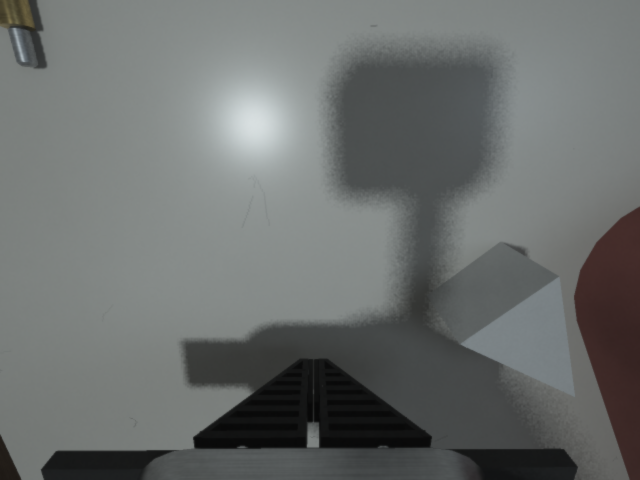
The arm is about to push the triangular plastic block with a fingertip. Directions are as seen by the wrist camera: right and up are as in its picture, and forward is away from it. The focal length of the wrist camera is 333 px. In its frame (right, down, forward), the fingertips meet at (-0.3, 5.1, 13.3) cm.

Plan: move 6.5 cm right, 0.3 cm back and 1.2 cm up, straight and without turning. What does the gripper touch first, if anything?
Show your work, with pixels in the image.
Path of the gripper's tip: (313, 367) to (479, 341)
Height above the table: 1.6 cm to 1.6 cm
After 4.7 cm, a finger hits the triangular plastic block at (496, 360).
Answer: The triangular plastic block

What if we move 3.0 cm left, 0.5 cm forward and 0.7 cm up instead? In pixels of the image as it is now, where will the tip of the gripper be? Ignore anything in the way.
(241, 345)
